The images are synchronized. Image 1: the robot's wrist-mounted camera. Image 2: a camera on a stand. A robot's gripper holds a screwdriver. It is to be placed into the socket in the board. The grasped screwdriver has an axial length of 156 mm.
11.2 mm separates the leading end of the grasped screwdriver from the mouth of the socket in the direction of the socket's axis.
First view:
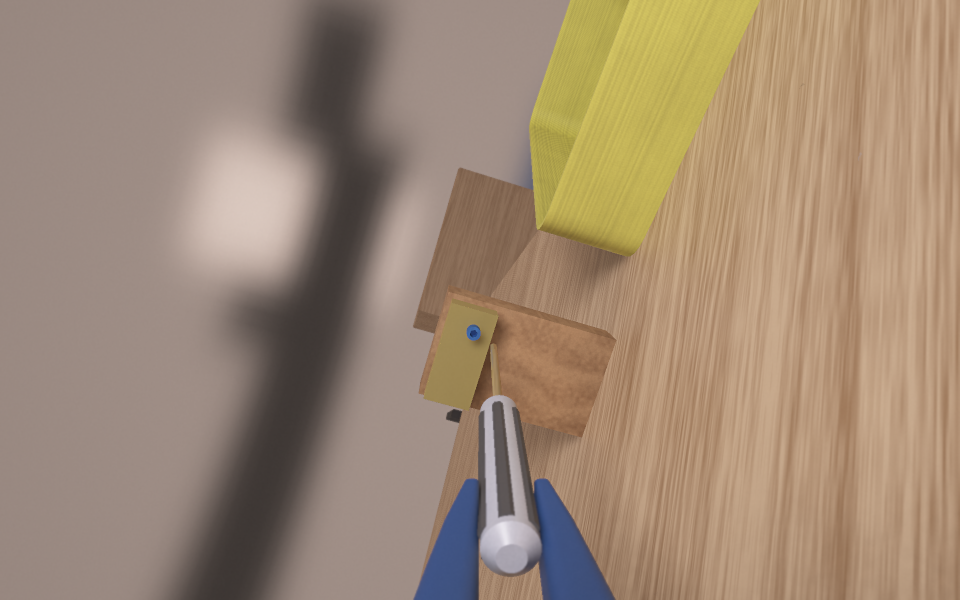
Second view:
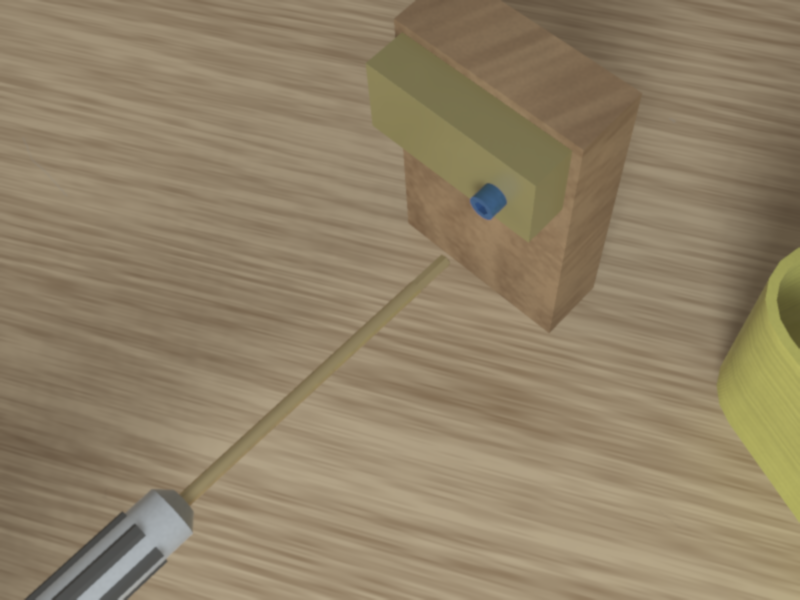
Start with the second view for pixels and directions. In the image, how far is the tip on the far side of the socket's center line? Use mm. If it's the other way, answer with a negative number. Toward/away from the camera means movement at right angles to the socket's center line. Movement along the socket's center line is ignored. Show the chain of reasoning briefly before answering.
The second view: tip at [445, 259], socket at [481, 208]
The first view: tip at [493, 346], socket at [473, 333]
Let g be the gap along the axis, d the offset away from the second view's camera, and s the offset downward in the second view
s ≈ 2.8 mm
In the second view it looks 13.8 mm out along the axis: 0.91 g + 0.42 d = 13.8
In the first view it looks 8.1 mm across the axis (right is positive): 0.69 d + 0.72 s = 8.1
Solving: g = 11.1 mm, d = 8.8 mm
So: 8.8
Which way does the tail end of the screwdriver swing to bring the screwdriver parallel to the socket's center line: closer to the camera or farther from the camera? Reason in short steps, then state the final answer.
Tip at [445, 259]
50 mm back along its center line: [285, 406]
If it were straight, that would be at [287, 411]
The difference has a component of 1.7 px closer to the camera
At about 0.79 px/mm, that's 1.7 / 0.79 = 2.2 mm
Its tail end leans asin(2.2 / 50) = 3° that way, so its tip points farther from the camera
So: Farther
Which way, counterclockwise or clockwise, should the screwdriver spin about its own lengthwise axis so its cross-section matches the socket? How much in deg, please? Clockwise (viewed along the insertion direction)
Hard to tell from this view: probably between 42° clockwise and 9° clockwise. A closer look or another angle would help.
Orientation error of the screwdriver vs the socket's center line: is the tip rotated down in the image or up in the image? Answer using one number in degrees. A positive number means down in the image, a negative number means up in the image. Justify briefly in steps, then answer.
Tip at [445, 259]
50 mm back along its center line: [285, 406]
If it were straight, that would be at [287, 411]
The difference has a component of 4.7 px up in the image
At about 4.72 px/mm, that's 4.7 / 4.72 = 1.0 mm
Its tail end leans asin(1.0 / 50) = 1° that way, so its tip points down in the image
So: 1
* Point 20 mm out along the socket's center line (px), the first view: [475, 345]
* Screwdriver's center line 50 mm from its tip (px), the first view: [496, 381]
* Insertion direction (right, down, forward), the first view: [-0.05, -0.19, 0.98]
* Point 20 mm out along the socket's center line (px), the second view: [420, 266]
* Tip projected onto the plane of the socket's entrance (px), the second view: [478, 228]
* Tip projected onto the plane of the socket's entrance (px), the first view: [491, 340]
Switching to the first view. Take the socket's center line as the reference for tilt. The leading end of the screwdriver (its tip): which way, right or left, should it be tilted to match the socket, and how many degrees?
Left, 2°
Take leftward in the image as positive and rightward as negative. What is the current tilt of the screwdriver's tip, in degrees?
-2°
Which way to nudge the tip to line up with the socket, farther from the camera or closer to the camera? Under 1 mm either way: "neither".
Closer
